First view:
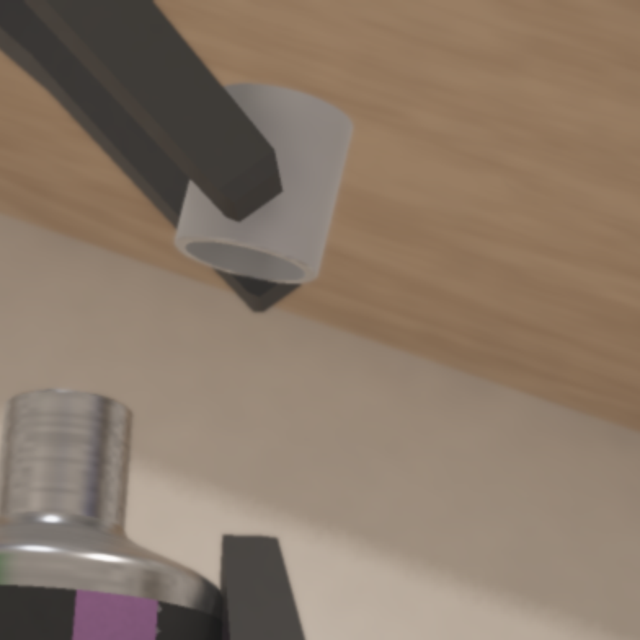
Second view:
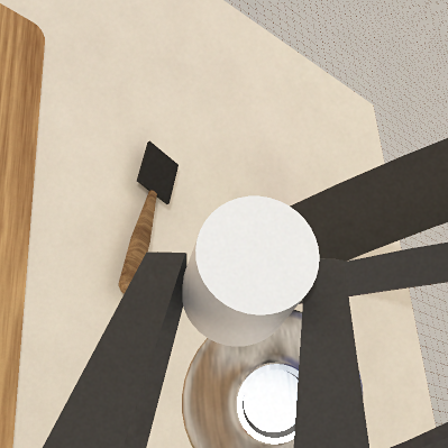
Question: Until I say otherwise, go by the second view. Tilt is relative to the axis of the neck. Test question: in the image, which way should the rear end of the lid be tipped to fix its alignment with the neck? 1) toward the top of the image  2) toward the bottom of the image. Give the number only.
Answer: 2
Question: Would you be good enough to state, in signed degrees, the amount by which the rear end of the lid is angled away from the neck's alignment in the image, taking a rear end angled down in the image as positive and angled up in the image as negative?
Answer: -12.3°
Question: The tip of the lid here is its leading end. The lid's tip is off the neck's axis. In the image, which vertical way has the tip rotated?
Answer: Down
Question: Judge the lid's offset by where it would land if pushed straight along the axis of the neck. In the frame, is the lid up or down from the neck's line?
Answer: It's up from the line in the frame.
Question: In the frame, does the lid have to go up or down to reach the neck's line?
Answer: It has to go down in the frame.
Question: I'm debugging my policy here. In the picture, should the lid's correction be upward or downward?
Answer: Downward
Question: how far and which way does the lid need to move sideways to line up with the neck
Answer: 8.1 mm right
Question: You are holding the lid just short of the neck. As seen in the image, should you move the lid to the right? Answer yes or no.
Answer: Yes
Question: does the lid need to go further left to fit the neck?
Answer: no
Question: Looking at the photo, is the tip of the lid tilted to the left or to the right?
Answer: To the left.
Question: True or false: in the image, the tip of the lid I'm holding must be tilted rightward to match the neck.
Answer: True
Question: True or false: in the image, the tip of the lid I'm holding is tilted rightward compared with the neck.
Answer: False
